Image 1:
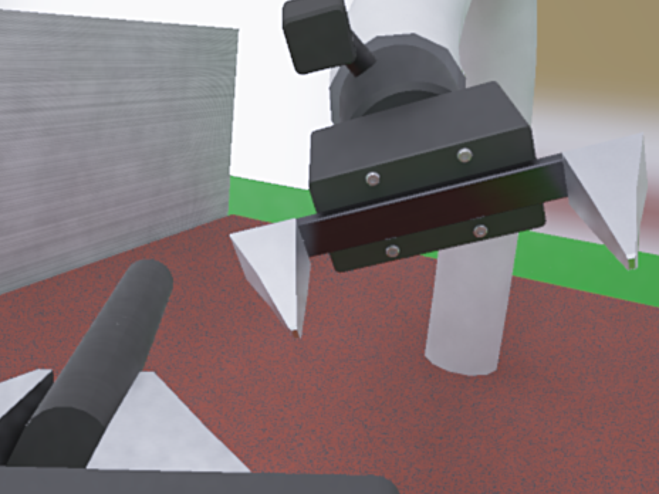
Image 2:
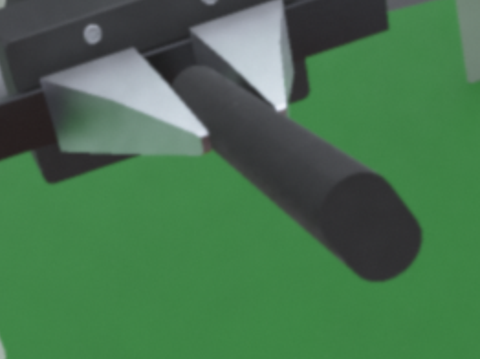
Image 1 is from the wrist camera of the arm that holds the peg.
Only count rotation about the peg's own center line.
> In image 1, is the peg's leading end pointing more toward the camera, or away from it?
away
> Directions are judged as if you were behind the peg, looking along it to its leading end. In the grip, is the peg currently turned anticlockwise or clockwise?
clockwise
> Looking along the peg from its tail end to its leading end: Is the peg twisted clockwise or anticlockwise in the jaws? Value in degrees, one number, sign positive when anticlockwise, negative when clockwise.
-26
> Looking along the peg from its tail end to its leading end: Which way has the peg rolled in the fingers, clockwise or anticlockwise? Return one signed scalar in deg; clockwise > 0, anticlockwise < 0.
26
